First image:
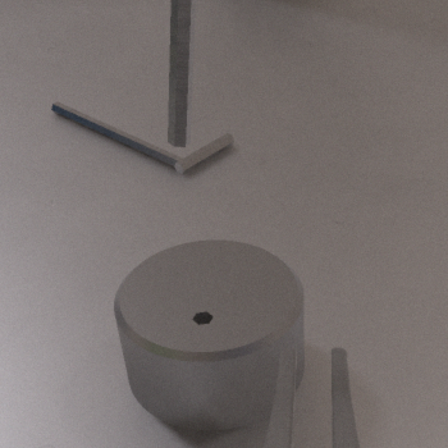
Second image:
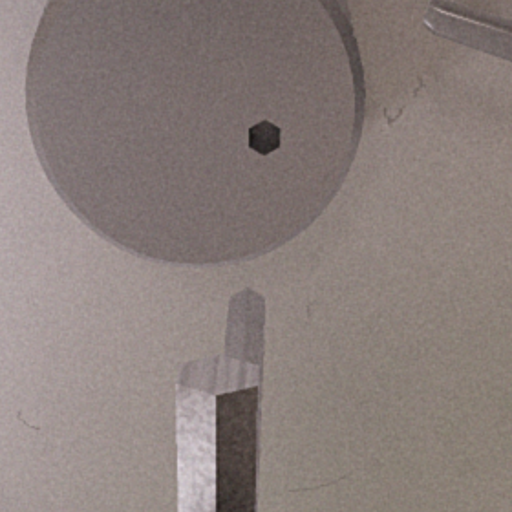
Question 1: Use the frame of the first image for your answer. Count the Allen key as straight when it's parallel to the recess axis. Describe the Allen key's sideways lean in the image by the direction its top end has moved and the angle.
Right, 7.9°
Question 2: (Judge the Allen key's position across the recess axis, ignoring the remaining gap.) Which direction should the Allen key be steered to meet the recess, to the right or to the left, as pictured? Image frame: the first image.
It should be steered to the right.
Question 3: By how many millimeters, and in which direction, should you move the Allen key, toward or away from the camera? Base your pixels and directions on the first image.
2.8 mm toward the camera
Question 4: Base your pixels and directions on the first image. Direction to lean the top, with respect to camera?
Toward the camera.
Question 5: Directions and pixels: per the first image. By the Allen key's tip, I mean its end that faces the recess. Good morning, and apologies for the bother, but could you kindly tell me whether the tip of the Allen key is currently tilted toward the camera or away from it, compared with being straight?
Toward
